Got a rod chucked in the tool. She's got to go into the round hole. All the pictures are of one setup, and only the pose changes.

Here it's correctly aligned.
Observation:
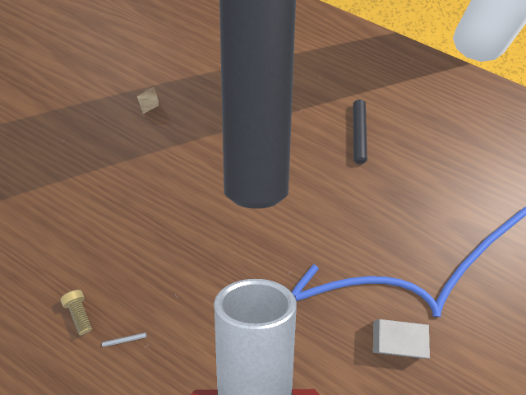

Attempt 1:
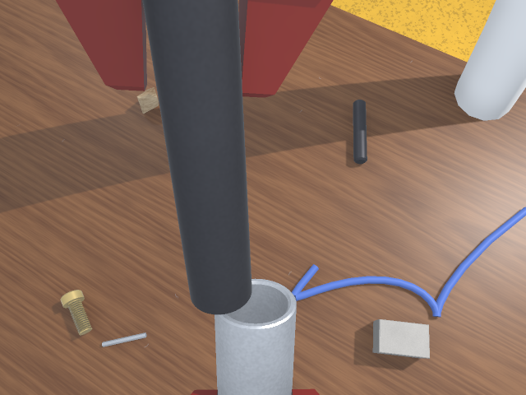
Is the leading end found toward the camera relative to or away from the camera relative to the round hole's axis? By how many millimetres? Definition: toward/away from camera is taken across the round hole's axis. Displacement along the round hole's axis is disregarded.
Toward, 3.2 mm
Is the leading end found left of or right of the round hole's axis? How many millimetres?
Left, 7.6 mm
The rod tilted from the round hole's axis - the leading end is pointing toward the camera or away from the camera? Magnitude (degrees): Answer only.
Away, 11°
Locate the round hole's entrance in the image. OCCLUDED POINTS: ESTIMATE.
(255, 300)
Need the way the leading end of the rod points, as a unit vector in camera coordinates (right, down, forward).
[0.02, 0.85, 0.53]

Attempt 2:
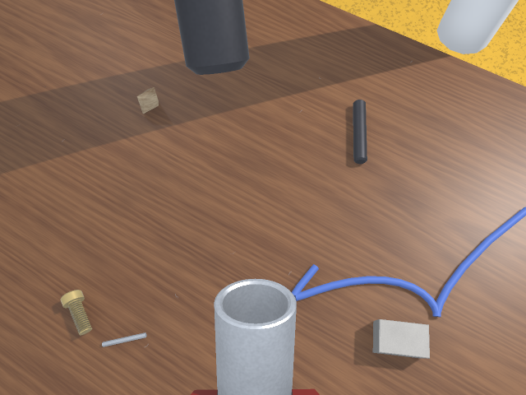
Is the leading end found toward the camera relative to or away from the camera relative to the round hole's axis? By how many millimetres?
Away, 11.7 mm
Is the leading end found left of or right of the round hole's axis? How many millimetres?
Left, 7.6 mm
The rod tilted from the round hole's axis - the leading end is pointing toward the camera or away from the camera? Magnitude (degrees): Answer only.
Away, 1°
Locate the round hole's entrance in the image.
(255, 300)
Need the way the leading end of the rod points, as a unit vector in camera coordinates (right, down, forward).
[0.11, 0.91, 0.39]

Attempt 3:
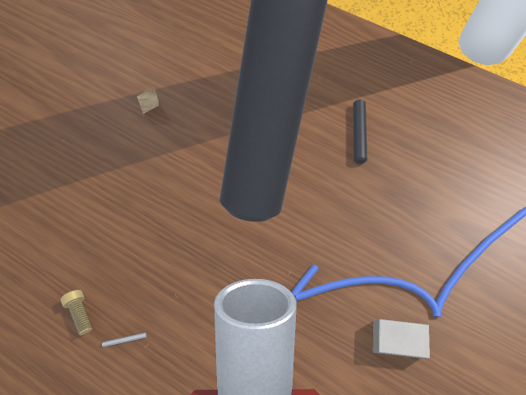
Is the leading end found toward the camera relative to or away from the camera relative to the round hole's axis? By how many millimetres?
Away, 1.6 mm
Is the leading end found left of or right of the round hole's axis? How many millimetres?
Left, 1.5 mm
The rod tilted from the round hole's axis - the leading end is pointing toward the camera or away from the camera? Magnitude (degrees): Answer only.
0°
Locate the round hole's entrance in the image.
(255, 300)
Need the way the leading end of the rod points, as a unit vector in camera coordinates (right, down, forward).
[-0.18, 0.91, 0.36]

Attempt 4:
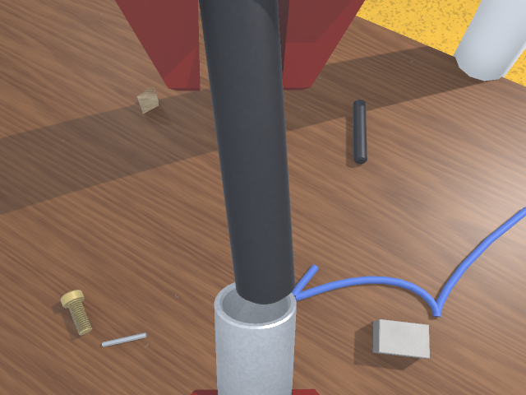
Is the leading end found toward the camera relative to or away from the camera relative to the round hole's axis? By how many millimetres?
Toward, 0.6 mm
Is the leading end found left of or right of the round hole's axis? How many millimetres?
Right, 2.4 mm
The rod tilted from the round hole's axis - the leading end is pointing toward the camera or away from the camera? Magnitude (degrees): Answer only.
Away, 1°
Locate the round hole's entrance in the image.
(255, 300)
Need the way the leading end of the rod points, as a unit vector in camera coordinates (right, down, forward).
[0.08, 0.92, 0.38]
